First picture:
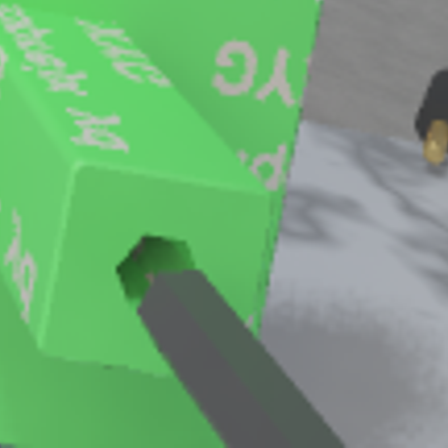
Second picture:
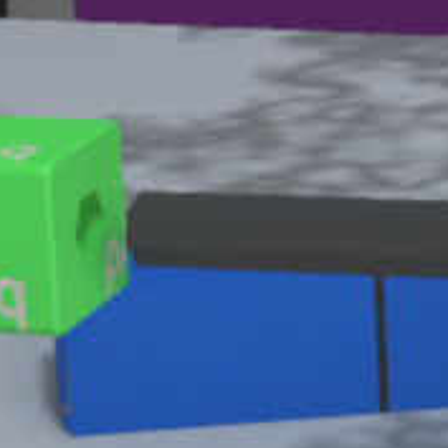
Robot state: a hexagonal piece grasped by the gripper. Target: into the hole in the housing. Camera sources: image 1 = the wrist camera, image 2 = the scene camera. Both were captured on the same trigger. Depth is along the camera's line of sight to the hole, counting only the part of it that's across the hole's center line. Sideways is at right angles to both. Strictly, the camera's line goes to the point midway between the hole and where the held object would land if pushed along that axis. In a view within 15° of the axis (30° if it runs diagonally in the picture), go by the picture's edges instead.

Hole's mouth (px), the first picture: (158, 275)
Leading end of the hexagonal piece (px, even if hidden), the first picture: (176, 306)
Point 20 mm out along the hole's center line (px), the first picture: (267, 433)
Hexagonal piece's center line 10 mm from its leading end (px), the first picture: (236, 385)
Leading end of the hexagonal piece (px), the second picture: (135, 228)
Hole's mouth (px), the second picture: (90, 227)
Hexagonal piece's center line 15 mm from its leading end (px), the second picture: (281, 233)
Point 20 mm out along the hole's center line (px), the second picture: (280, 237)
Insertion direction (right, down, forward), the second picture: [-0.92, -0.06, 0.39]
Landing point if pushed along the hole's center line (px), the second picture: (87, 226)
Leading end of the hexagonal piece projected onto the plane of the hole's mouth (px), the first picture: (152, 271)

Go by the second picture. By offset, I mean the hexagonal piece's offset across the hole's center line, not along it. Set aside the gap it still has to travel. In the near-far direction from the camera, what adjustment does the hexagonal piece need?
Move it farther from the camera.

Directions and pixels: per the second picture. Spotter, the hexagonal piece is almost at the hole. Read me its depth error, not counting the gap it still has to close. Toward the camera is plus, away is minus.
+0.7 mm

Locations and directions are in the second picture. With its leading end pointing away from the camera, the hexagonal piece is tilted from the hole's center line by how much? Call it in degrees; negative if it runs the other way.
-3

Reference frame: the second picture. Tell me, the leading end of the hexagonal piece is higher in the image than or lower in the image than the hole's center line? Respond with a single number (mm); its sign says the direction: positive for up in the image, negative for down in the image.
0.1

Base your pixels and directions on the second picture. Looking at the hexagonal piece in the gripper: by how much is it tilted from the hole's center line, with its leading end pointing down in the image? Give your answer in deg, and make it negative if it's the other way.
1

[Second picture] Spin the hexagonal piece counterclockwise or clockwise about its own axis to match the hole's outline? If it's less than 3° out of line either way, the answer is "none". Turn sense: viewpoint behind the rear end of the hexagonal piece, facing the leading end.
Clockwise

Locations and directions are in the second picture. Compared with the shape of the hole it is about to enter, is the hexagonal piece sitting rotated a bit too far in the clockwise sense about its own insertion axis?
No

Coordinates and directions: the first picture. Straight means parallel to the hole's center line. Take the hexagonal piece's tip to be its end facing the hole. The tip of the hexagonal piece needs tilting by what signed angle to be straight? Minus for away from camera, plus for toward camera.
-2°

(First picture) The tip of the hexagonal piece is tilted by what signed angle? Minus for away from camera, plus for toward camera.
+2°
